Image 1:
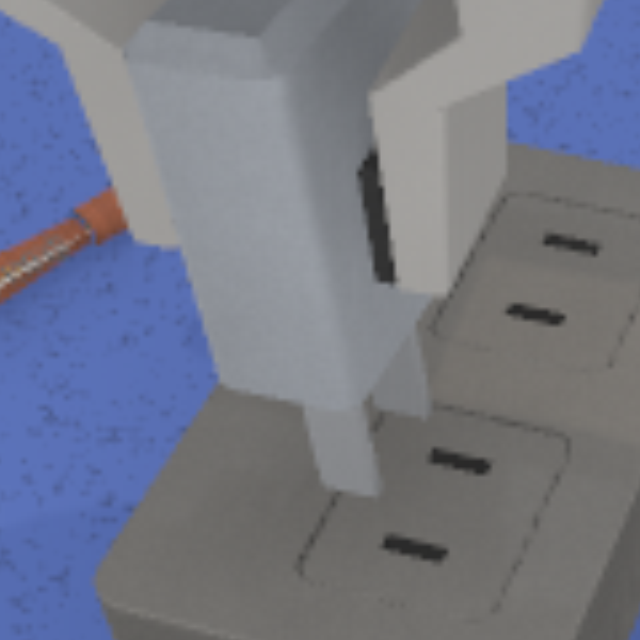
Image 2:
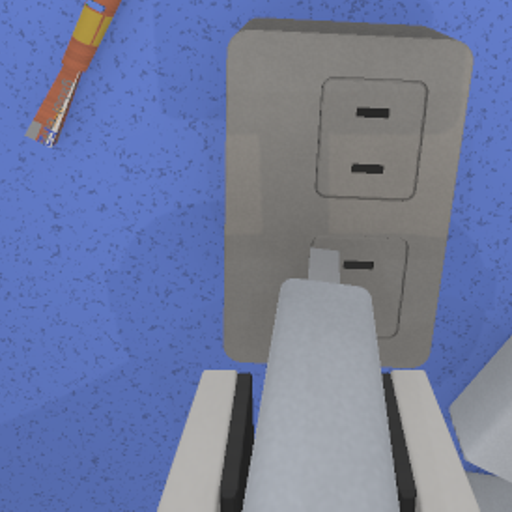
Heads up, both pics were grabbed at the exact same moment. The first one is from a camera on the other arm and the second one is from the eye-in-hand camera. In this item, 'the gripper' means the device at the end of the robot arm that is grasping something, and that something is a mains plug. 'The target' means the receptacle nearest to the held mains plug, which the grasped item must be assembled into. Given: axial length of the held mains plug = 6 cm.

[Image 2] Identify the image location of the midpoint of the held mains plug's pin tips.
[321, 276]

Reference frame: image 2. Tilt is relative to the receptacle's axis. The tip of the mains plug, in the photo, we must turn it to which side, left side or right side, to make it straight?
left

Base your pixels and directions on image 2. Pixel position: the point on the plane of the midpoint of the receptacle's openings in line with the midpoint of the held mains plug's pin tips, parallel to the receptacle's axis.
[321, 272]

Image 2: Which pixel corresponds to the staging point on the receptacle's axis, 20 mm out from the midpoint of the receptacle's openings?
[371, 372]

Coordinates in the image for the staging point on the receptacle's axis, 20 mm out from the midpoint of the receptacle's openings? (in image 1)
[420, 374]

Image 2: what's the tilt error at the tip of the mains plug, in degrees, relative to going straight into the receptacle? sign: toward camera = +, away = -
-4°

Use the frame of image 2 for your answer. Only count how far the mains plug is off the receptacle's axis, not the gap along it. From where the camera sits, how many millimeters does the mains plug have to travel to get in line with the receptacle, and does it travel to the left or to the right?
7.4 mm, to the right

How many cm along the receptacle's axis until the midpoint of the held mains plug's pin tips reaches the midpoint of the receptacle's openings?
0.15 cm

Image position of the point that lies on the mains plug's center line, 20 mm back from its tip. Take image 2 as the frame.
[319, 353]

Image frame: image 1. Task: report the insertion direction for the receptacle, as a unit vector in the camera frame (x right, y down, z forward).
[-0.01, 0.67, 0.74]

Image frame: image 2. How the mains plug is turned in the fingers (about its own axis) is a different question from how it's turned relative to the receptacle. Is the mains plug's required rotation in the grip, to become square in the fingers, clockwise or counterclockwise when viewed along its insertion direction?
Counterclockwise

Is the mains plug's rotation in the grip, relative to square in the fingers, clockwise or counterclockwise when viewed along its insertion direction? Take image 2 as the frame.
Clockwise

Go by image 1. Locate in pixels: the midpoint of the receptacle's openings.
[437, 504]

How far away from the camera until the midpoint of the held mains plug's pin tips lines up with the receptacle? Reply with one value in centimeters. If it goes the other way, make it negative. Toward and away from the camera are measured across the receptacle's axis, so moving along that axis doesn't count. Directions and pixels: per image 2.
0.56

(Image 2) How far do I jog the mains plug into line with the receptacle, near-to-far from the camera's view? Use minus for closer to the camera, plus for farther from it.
+5.6 mm

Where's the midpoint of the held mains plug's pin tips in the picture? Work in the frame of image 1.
[379, 449]

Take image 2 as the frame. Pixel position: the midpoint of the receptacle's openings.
[356, 288]

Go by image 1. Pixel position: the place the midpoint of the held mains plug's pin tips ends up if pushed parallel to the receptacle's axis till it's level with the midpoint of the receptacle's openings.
[380, 458]
